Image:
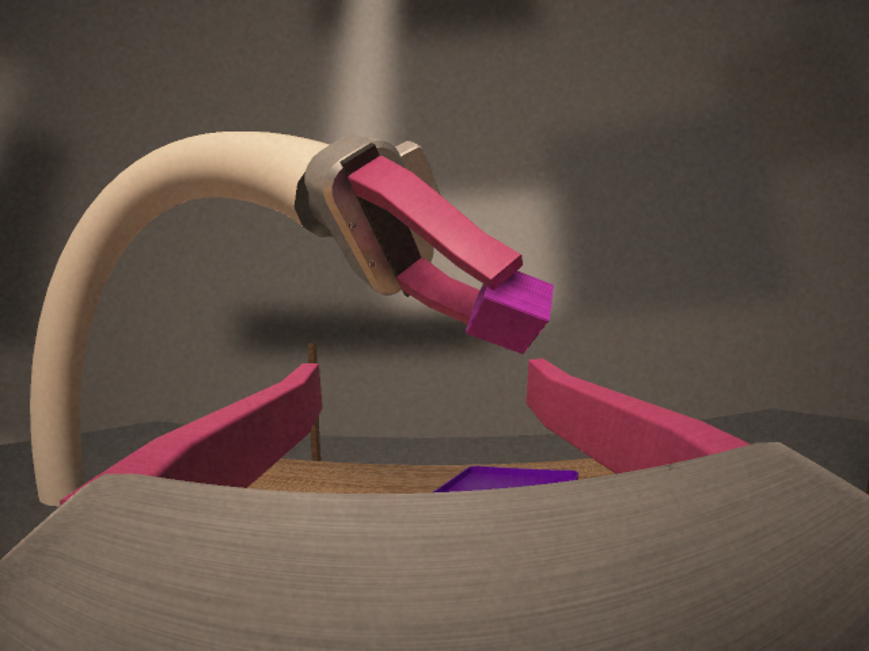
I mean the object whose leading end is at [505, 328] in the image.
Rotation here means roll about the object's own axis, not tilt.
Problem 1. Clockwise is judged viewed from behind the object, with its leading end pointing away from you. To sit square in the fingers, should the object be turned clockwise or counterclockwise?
Clockwise
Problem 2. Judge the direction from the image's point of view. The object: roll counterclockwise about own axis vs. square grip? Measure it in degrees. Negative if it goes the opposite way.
-27
